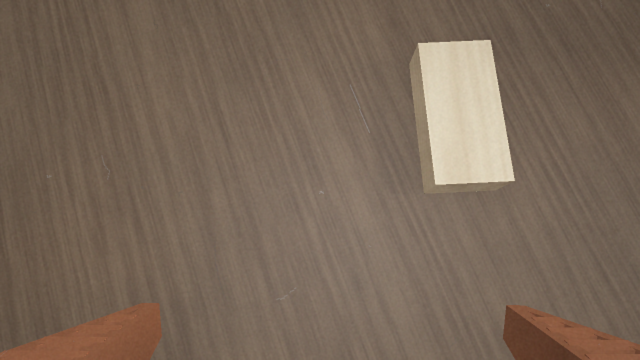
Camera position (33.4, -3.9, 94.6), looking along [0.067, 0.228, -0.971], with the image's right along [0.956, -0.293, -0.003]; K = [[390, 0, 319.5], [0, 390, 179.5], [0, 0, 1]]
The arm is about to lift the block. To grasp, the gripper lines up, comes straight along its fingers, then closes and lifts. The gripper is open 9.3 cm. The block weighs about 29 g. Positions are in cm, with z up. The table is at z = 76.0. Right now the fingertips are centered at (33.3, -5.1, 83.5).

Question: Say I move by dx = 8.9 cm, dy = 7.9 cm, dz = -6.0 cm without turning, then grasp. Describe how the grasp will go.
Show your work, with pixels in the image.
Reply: Open fingertips: (358, 83) and (551, 83)
Their height above the table: 1.4 cm
Way in: clear.
The fingers overlap it by 0.8 cm from their tips.
Width at the pads: 3.5 cm
Once gripped, the pads press on it head-on.
Weight: about 29 g
Center of mass: (457, 117)
The pads can hold that.
Answer: It's held firmly, and lifts cleanly.

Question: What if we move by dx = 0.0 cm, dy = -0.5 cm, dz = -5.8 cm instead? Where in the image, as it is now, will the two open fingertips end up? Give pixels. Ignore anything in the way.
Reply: (218, 315) and (444, 316)

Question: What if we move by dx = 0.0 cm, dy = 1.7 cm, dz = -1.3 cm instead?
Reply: (165, 259) and (463, 261)

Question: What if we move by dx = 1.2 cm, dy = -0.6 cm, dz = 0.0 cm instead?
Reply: (210, 328) and (556, 330)

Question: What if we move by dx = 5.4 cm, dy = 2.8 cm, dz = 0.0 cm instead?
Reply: (322, 168) and (636, 169)

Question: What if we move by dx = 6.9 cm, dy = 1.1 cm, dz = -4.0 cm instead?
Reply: (371, 225) and (610, 226)
